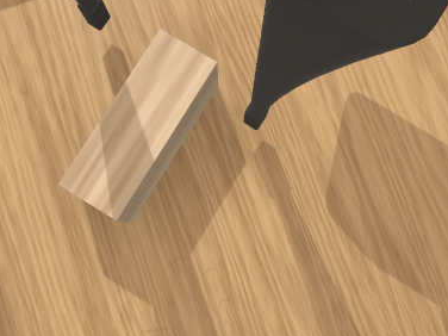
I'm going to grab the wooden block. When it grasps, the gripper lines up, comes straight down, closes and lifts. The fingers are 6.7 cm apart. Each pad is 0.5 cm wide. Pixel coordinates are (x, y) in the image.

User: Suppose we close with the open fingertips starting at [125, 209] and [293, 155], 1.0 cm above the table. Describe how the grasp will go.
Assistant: A finger hits the wooden block on the way in.
